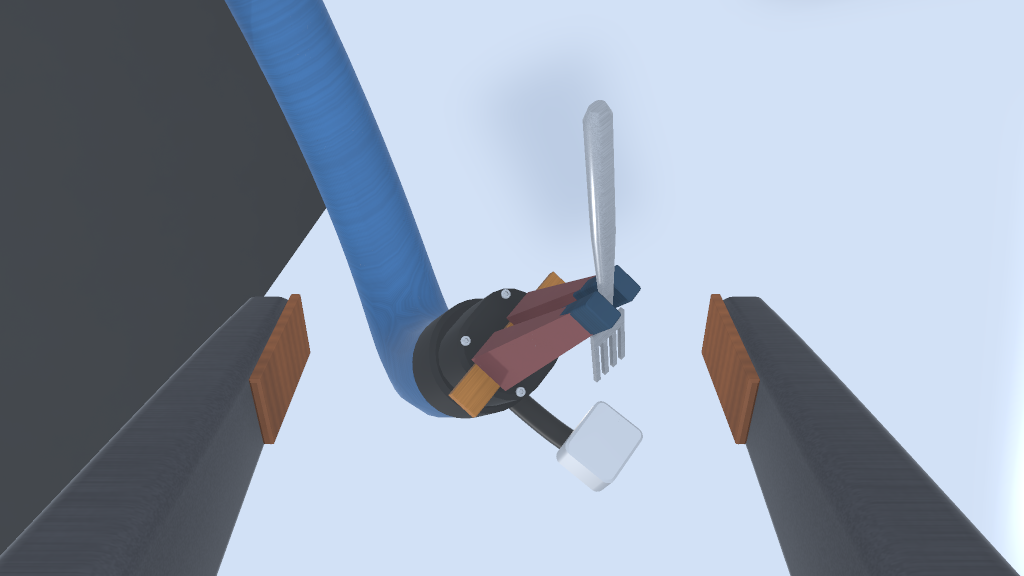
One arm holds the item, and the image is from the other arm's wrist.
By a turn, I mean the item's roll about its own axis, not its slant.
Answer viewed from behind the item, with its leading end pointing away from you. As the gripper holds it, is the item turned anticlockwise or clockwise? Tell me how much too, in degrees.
10 degrees anticlockwise
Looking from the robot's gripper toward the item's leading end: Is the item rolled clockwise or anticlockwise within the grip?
Anticlockwise
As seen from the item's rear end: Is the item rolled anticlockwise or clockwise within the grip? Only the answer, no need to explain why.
Anticlockwise
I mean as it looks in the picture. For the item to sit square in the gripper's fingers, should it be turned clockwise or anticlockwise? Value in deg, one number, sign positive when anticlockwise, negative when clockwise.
+10
